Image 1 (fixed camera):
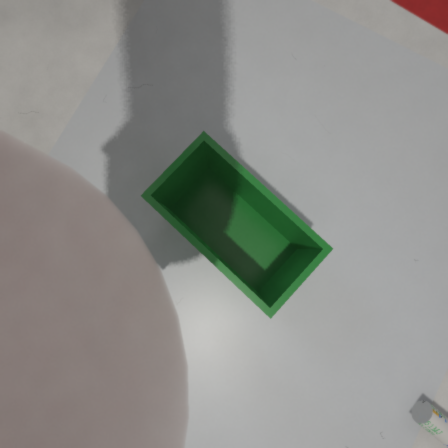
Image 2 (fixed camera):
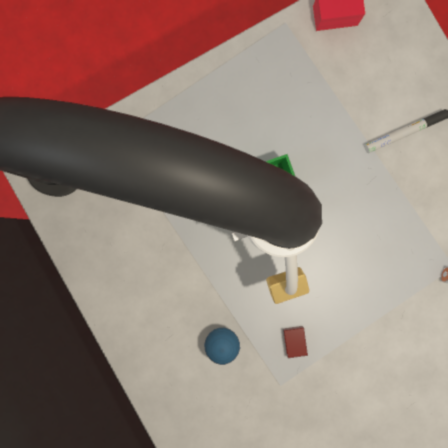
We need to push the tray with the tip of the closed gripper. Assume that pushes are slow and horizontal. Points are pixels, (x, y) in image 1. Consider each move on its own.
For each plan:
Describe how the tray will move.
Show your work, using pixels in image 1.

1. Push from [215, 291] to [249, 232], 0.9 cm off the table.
Center of mass: [233, 226]
Looking along the push, its line passes 1.2 cm right of the center of mass.
Pushing on the right turns it counterclockwise.
Answer: It slides, and turns counterclockwise by about 20° (seen from above).

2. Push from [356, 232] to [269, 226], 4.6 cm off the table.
Center of mass: [233, 226]
The line of the push goes through the center of mass.
The fingertip meets that side 51° from head-on, so it slides along it, and the force ends up left of the center of mass.
That turns it clockwise.
Answer: It slides, and turns clockwise by about 15° (seen from above).

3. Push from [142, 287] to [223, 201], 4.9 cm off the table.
Center of mass: [233, 226]
Looking along the push, its line passes 1.4 cm left of the center of mass.
Pushing on the left turns it clockwise.
Answer: It slides, and turns clockwise by about 25° (seen from above).

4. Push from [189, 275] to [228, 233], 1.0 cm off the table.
Center of mass: [233, 226]
The line of the push goes through the center of mass.
That leaves almost no lever to turn it.
Answer: It slides along with almost no turn.

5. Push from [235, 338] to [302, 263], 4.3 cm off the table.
Center of mass: [233, 226]
Looking along the push, its line passes 4.5 cm right of the center of mass.
Pushing on the right turns it counterclockwise.
Answer: It slides, and turns counterclockwise by about 35° (seen from above).

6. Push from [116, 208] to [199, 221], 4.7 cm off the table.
Center of mass: [233, 226]
Looking along the push, its line passes 0.2 cm right of the center of mass.
The fingertip meets that side 56° from head-on, so it slides along it, and the force ends up left of the center of mass.
That turns it clockwise.
Answer: It slides, and turns clockwise by about 15° (seen from above).
